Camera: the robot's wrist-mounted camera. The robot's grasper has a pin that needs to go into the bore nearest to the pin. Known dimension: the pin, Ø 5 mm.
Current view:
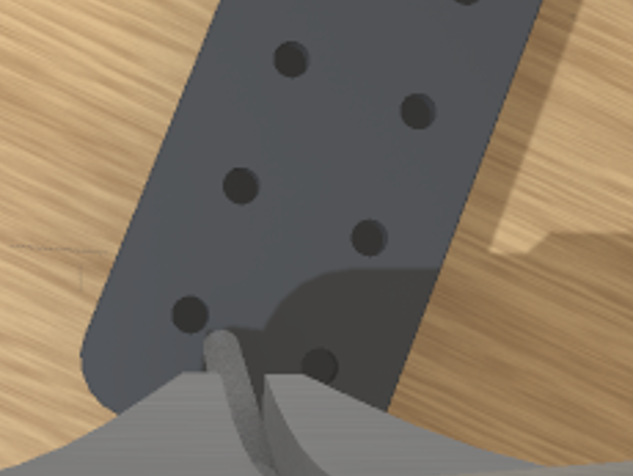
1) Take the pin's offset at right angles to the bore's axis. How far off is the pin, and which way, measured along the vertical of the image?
4.6 mm toward the bottom
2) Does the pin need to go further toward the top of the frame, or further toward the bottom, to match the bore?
Further toward the top
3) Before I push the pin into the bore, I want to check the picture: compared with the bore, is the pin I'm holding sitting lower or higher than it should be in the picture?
lower
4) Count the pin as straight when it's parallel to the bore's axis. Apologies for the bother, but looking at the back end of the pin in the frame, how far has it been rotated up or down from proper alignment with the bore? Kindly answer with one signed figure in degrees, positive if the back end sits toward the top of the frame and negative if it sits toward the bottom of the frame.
-14.3°
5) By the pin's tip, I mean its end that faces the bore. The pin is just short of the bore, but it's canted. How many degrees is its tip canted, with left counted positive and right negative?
-3.0°
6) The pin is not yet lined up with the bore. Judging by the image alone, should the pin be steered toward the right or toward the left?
Toward the left
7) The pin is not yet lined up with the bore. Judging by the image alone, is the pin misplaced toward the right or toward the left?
Toward the right
